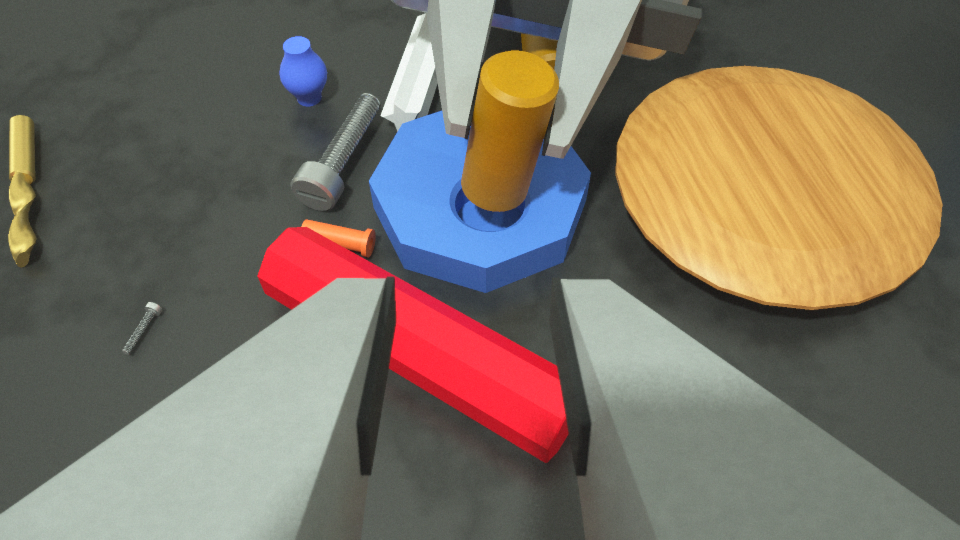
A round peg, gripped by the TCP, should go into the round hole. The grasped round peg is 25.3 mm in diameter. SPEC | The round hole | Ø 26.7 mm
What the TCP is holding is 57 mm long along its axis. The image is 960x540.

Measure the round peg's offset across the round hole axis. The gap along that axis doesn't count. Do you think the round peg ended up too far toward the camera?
No
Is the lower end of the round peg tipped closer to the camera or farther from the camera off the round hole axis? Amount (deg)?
1.5° farther
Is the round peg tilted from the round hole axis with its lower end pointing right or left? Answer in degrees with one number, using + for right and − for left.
-8.0
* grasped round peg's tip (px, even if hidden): (493, 188)
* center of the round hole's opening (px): (490, 199)
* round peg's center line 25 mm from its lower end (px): (504, 143)
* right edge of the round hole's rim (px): (525, 200)
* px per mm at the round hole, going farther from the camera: 2.0
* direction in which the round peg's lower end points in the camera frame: [-0.14, 0.54, 0.83]
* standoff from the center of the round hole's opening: 3.7 mm
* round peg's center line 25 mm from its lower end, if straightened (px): (494, 141)
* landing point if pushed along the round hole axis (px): (493, 194)
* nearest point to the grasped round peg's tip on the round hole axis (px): (490, 193)
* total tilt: 8.1°
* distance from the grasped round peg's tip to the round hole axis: 3.0 mm
